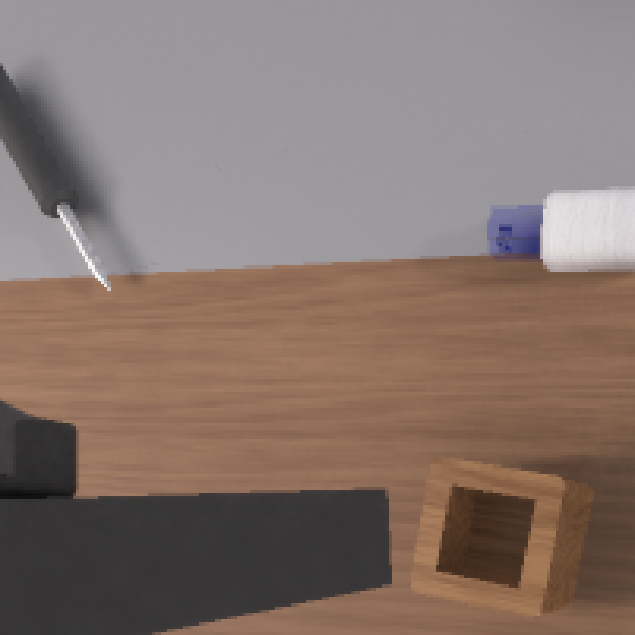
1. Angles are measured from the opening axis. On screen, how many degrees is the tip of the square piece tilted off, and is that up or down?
4°, up

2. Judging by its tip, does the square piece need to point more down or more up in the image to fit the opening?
down

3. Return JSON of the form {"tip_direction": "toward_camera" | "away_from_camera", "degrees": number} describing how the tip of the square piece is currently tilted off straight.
{"tip_direction": "toward_camera", "degrees": 10}

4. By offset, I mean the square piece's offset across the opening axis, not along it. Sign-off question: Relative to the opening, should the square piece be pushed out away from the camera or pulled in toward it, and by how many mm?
In toward the camera, 14.0 mm

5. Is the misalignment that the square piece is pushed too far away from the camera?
Yes

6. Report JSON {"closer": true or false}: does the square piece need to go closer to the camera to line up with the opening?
{"closer": true}

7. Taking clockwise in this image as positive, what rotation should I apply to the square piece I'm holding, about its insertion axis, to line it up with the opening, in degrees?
+12°

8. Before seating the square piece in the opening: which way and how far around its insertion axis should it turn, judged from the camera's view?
clockwise 12°

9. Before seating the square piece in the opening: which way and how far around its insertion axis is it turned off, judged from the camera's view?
counterclockwise 12°
